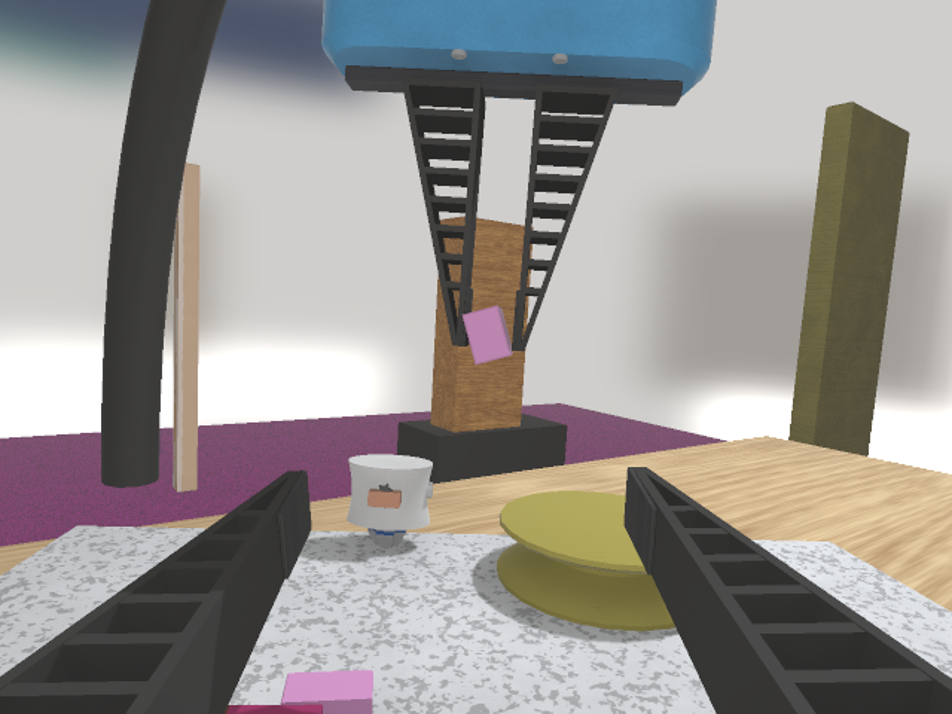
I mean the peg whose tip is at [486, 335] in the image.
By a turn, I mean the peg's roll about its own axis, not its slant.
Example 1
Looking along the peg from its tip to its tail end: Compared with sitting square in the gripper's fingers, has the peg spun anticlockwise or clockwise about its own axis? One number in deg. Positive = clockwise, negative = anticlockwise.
-20

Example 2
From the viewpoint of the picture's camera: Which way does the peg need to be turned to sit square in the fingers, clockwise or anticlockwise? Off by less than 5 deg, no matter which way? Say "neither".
clockwise

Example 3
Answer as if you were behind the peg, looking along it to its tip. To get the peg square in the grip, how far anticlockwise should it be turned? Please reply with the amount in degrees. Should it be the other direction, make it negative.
20

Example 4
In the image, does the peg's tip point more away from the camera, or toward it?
toward
